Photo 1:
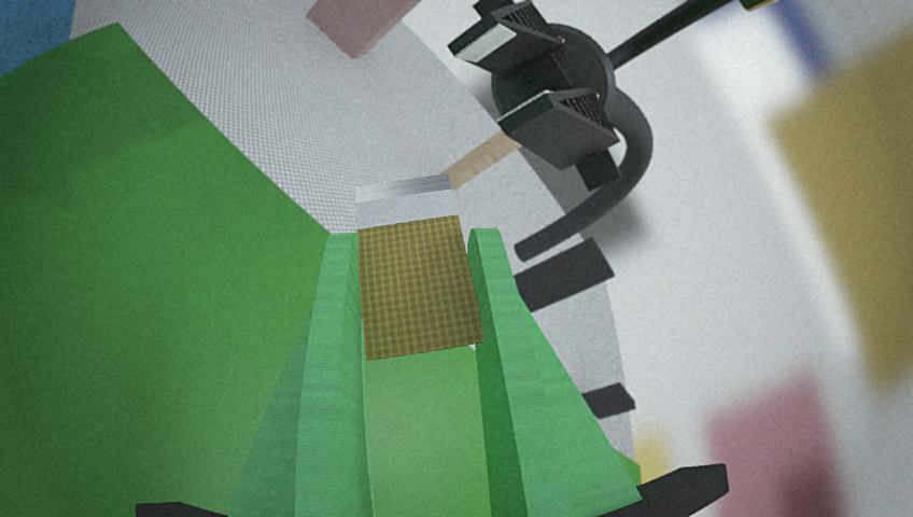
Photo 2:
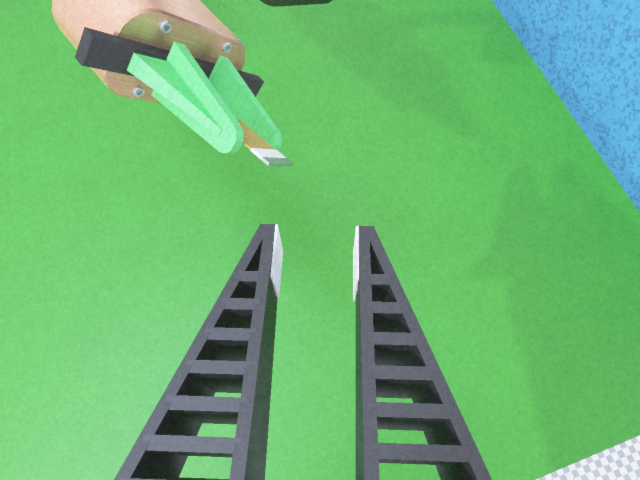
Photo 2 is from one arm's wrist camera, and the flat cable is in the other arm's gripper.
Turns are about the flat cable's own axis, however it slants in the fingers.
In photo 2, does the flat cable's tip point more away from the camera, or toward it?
Toward

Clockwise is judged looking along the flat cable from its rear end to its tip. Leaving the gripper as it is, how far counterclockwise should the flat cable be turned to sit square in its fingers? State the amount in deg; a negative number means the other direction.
-4
